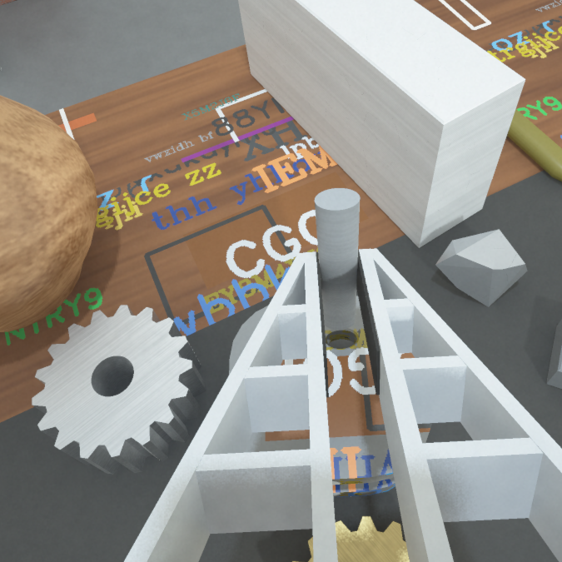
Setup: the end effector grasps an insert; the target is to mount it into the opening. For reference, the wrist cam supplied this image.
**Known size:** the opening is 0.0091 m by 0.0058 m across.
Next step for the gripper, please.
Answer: It's lined up and straight, so push it straight in.

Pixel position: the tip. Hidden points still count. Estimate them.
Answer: (339, 320)

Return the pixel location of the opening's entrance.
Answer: (341, 338)

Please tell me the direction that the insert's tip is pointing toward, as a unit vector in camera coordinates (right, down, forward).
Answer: [0.06, 0.55, 0.84]

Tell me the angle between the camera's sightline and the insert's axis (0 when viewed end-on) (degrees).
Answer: 27°

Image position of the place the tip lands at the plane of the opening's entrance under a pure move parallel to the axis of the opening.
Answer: (339, 337)

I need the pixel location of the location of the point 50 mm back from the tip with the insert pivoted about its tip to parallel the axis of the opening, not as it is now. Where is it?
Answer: (337, 205)
